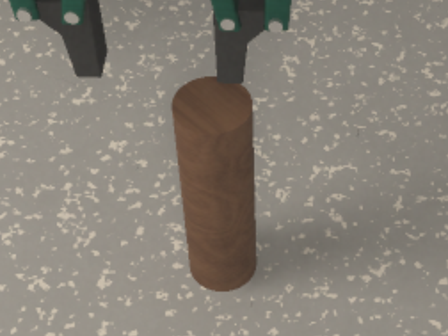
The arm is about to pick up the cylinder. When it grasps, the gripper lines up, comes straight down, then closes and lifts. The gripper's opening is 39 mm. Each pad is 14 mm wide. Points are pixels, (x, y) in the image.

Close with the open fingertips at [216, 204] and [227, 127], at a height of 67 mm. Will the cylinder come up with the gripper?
Yes
